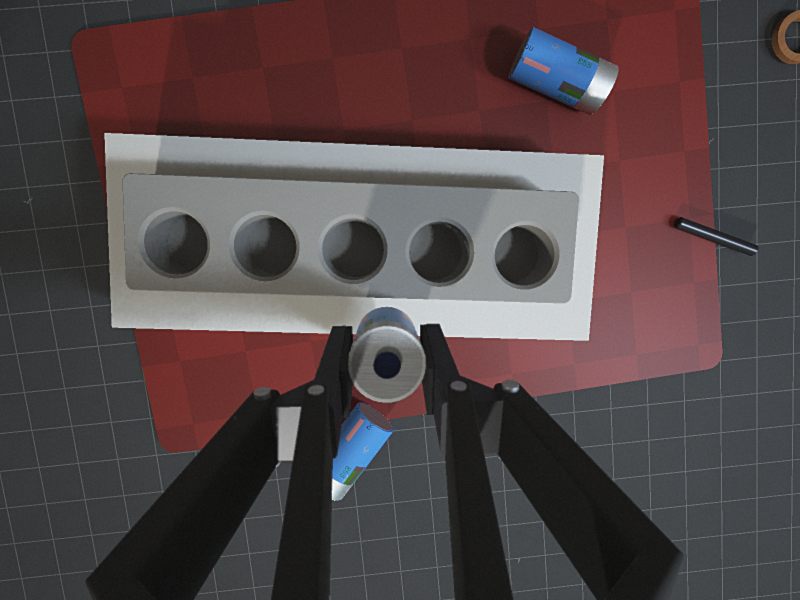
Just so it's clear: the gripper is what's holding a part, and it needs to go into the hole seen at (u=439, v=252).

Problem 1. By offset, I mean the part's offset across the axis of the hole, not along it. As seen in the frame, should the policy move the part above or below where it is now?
Above
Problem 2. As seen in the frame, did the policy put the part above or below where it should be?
Below
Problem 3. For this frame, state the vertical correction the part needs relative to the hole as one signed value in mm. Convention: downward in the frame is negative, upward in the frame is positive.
+36.5 mm
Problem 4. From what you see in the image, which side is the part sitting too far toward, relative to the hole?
The left
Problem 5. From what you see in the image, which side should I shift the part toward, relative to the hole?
The right
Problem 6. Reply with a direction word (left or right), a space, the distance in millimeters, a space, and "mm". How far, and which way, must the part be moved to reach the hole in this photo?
right 23.3 mm
